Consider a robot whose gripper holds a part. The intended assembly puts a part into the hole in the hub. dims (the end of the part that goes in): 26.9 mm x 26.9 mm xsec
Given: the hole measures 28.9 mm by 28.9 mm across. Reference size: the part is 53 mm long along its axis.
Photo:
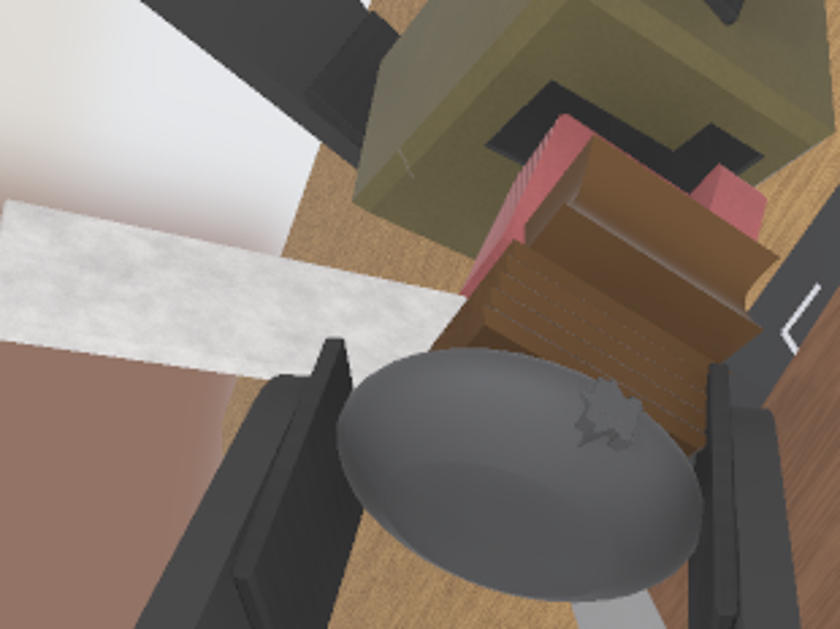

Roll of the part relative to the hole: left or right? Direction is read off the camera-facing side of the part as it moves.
Left
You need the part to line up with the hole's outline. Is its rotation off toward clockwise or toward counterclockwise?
It's off toward counterclockwise.
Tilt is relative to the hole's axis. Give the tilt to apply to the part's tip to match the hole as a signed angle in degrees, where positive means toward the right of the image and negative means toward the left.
-13°
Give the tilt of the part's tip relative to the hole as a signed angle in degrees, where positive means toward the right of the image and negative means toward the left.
+13°
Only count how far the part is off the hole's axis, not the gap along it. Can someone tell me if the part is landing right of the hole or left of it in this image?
It's landing right of it.
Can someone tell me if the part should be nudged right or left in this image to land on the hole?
It should be nudged left.
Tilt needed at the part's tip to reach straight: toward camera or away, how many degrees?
Toward, 10°
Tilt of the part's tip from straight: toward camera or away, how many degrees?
Away, 10°
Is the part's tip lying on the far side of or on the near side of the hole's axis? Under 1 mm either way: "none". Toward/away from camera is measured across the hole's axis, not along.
none
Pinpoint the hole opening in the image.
(607, 164)
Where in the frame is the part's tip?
(626, 196)
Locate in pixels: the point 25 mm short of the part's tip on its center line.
(574, 334)
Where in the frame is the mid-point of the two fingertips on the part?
(528, 426)
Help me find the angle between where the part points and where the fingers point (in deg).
14
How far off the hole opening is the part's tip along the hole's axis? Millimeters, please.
5.3 mm
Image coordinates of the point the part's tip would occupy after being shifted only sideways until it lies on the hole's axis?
(606, 195)
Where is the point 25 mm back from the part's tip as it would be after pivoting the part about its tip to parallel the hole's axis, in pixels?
(619, 361)
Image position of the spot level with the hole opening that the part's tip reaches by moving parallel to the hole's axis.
(627, 165)
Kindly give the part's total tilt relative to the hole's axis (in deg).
16
